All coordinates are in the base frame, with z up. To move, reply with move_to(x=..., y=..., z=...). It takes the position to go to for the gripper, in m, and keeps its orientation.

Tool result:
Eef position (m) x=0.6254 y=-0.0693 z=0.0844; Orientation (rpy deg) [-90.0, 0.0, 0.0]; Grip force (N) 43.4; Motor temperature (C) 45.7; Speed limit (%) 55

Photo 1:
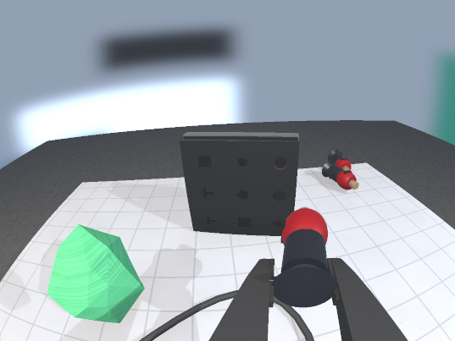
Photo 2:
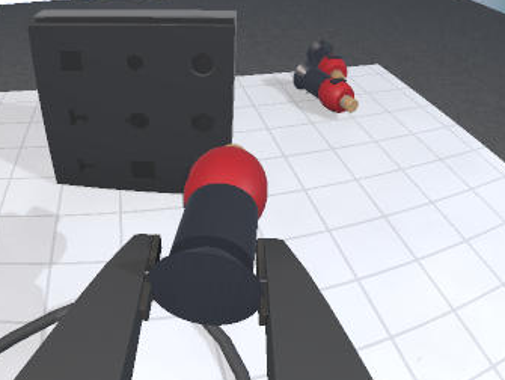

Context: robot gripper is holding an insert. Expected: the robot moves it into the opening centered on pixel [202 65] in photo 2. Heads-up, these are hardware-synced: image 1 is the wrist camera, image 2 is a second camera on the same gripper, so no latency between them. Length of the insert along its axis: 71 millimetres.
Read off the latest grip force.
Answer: 43.4 N
